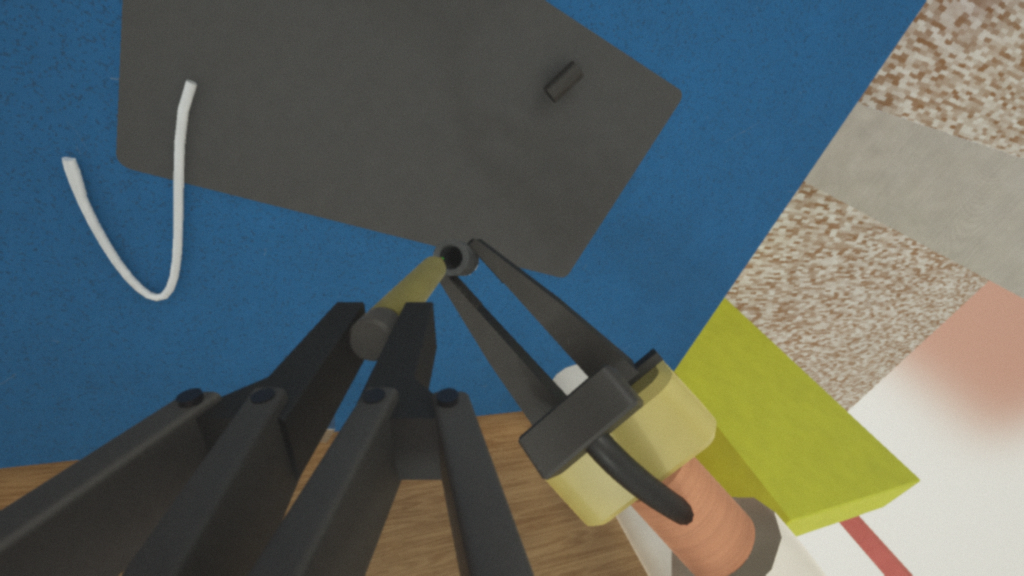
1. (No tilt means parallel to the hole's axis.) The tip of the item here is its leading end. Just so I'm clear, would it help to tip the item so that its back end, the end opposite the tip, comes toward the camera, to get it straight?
No
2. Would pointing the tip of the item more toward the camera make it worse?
No
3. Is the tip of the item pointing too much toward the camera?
No
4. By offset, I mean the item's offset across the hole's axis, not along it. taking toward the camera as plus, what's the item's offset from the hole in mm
-4.4 mm
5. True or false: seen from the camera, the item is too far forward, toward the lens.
False
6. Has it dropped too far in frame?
Yes
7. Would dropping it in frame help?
No
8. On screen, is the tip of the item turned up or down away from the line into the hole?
up
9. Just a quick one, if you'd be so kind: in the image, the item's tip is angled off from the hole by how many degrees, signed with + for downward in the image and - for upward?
-11°
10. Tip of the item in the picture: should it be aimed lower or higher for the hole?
lower
